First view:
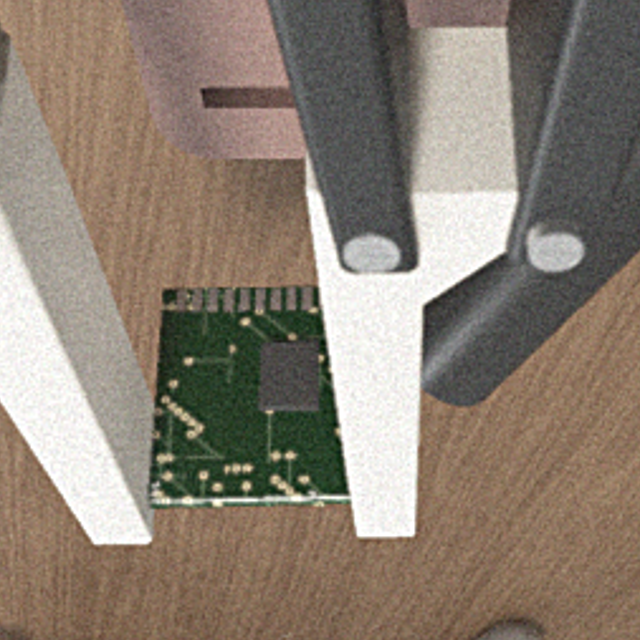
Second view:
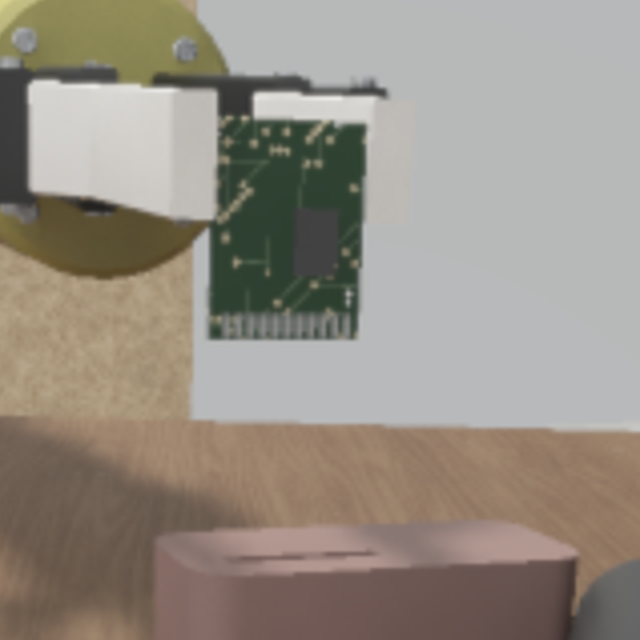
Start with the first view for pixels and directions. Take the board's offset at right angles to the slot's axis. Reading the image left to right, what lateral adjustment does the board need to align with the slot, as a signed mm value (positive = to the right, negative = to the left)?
+4.3 mm
